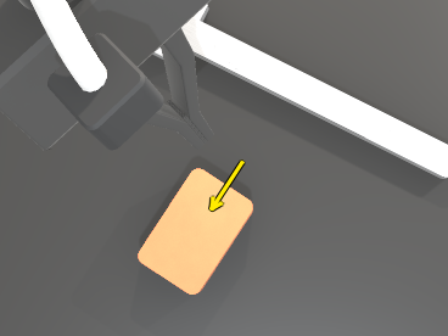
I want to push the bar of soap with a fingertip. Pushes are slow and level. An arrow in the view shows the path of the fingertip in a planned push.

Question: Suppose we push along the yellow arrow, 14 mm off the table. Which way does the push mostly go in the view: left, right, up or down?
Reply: down

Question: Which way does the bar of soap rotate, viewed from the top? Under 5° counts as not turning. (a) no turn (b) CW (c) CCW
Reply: a
